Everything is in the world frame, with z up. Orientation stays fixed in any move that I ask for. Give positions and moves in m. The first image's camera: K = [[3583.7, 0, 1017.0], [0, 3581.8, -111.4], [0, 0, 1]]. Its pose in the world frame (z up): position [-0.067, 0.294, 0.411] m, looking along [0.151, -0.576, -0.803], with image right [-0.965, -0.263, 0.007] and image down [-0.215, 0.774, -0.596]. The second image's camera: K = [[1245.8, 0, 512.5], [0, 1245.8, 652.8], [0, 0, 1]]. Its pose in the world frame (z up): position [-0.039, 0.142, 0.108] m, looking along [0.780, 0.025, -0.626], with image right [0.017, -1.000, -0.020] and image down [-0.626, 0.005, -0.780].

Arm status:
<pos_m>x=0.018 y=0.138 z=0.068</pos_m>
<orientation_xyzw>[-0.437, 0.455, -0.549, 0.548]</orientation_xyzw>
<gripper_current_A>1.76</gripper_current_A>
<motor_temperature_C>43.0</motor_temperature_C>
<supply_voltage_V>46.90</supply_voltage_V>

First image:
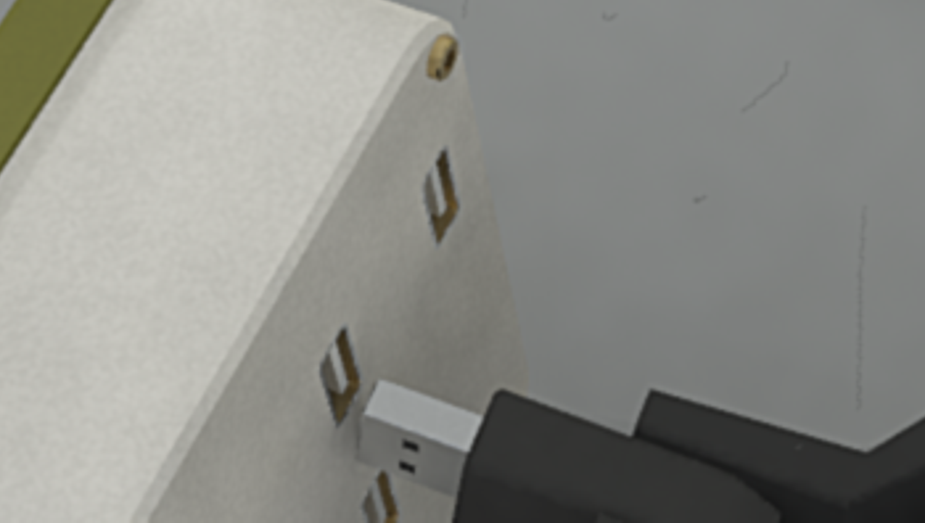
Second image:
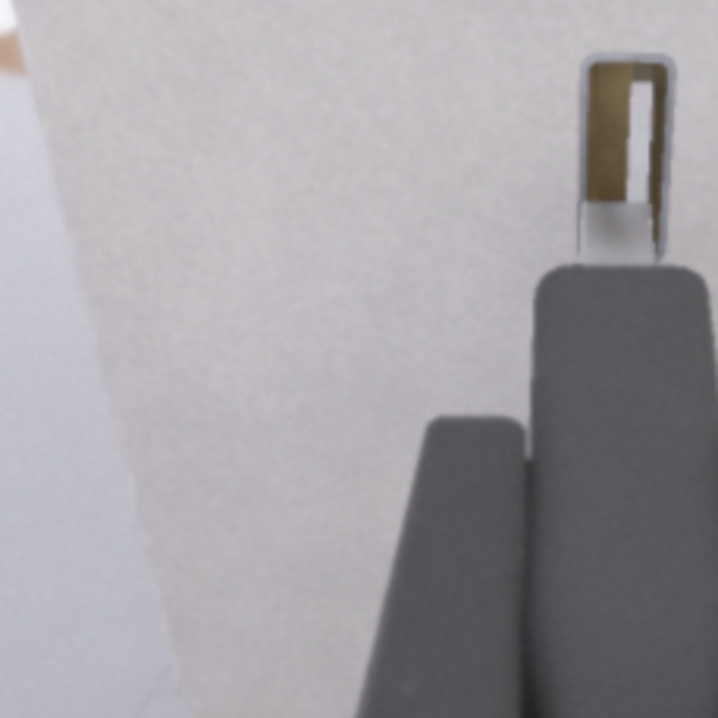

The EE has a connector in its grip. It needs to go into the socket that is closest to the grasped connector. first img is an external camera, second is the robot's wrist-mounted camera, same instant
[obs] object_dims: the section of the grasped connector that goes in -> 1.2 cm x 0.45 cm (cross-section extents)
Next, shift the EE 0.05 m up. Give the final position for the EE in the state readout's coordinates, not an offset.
x=0.018 y=0.138 z=0.118
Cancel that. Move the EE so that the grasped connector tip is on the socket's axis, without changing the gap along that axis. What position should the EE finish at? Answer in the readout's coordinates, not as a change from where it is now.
x=0.018 y=0.137 z=0.075
